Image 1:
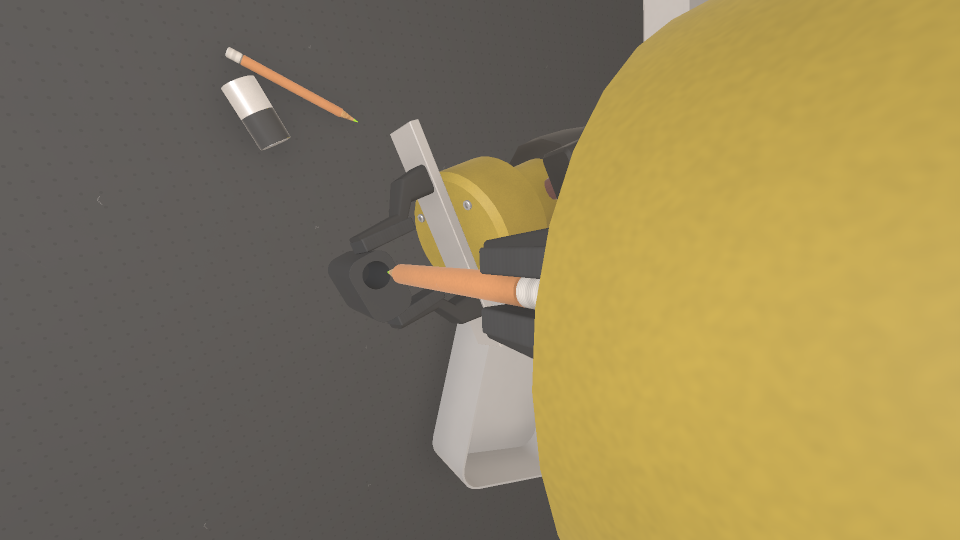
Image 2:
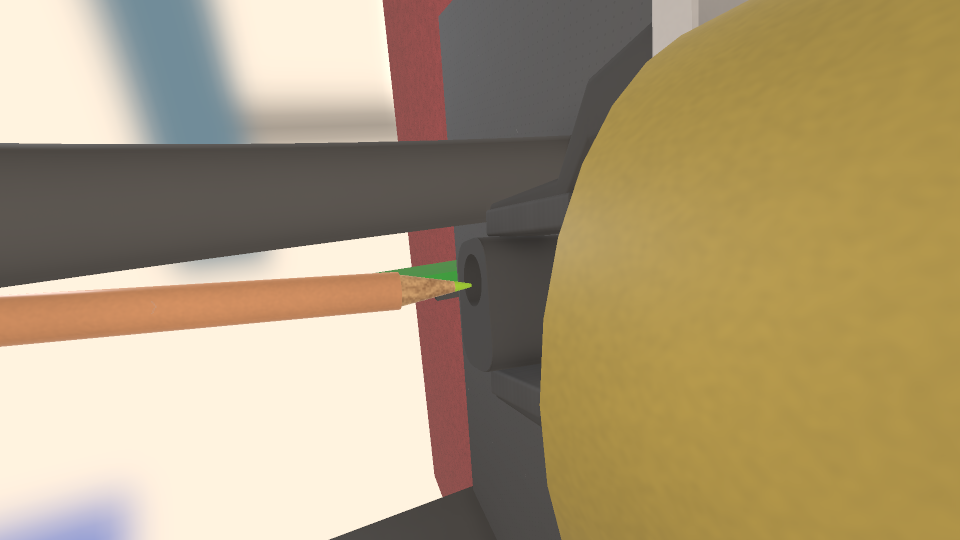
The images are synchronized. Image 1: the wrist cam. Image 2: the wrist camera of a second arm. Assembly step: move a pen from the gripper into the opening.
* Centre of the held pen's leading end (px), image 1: [388, 272]
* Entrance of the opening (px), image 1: [376, 275]
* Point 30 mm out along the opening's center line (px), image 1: [401, 279]
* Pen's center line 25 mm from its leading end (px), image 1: [409, 274]
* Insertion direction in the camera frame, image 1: [-0.53, -0.04, 0.85]
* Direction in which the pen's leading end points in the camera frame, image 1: [-0.53, -0.04, 0.85]
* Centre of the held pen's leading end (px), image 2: [470, 285]
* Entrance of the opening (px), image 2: [472, 280]
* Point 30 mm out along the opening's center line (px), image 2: [338, 289]
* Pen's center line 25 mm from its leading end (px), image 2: [354, 294]
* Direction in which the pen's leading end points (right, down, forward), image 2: [0.93, -0.06, 0.35]
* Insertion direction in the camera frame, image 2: [0.93, -0.06, 0.35]
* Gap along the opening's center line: 2 mm
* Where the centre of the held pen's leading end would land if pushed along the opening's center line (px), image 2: [479, 284]
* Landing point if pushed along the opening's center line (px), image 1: [386, 271]
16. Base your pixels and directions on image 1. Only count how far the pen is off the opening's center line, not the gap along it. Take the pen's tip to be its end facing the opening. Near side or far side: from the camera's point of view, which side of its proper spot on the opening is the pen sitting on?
Far side
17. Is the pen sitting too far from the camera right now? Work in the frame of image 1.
Yes
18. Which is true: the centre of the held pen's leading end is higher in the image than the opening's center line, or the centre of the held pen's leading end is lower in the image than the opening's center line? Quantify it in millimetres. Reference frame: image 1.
2 mm higher
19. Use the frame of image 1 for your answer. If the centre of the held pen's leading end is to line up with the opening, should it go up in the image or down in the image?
Down
